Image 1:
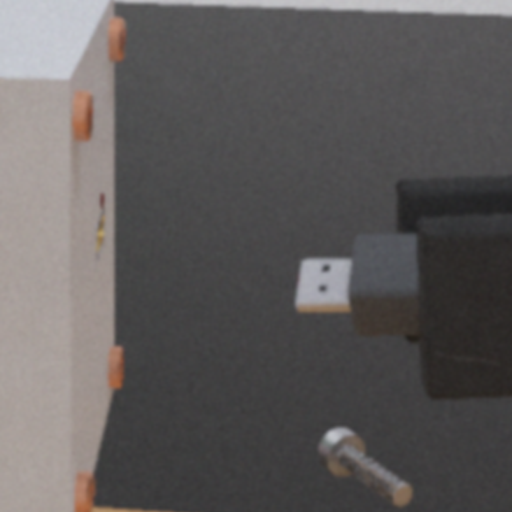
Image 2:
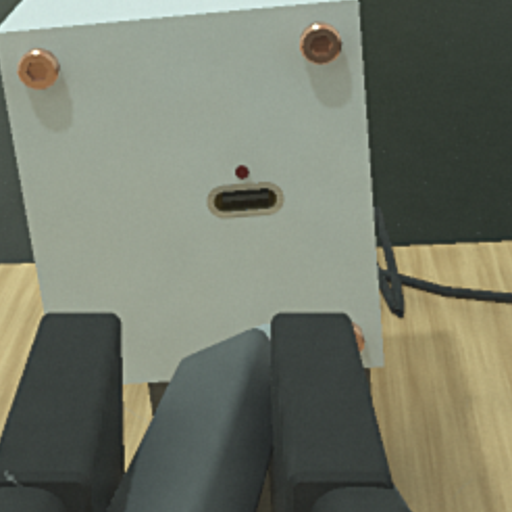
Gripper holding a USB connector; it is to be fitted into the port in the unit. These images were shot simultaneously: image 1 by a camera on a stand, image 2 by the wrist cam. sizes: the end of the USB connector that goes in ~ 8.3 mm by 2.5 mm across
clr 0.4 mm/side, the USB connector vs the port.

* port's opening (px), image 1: (100, 234)
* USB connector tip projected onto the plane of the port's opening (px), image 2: (249, 238)
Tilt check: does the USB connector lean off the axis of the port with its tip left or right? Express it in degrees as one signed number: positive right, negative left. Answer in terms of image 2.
10.0
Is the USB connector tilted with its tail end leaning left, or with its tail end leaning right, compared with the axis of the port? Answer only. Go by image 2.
left
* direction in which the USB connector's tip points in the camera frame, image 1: [-0.96, 0.03, 0.27]
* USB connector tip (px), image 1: (299, 285)
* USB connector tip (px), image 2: (247, 341)
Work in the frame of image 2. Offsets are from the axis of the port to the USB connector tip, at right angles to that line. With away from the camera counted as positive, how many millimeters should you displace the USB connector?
-6 mm
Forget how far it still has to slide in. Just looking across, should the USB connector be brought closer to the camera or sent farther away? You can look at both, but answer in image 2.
closer
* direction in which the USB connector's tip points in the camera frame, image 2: [0.21, -0.19, 0.96]
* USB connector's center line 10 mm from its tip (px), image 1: (378, 284)
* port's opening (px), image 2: (245, 200)
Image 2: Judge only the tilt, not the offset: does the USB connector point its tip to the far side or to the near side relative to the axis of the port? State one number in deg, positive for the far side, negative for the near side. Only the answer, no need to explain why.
5.3
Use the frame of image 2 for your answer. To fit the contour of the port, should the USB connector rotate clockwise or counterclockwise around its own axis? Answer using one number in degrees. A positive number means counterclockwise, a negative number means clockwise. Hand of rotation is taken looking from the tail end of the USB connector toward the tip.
-24.3
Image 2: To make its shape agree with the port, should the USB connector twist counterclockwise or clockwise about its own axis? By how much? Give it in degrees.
24.3° clockwise
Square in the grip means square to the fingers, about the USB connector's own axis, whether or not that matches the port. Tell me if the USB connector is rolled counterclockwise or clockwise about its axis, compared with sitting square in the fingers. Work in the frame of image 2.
counterclockwise
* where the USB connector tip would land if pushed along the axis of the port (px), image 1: (100, 278)
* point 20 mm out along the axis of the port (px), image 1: (258, 239)
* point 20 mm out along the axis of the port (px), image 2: (242, 273)
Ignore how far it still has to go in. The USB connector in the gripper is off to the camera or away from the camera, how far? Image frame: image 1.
Away from the camera, 2 mm.
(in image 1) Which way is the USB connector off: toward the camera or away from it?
Away from the camera, 2 mm.
